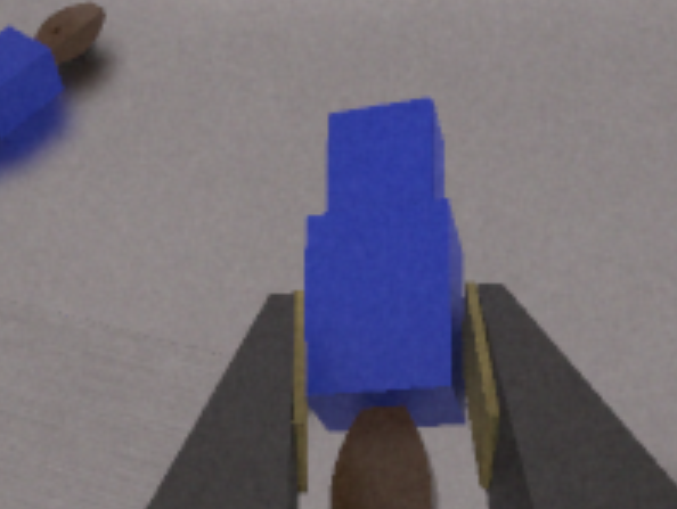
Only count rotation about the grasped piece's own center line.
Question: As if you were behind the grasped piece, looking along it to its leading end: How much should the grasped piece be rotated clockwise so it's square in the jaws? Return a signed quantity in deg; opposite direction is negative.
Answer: 12.5
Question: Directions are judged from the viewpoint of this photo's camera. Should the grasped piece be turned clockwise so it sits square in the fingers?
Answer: yes
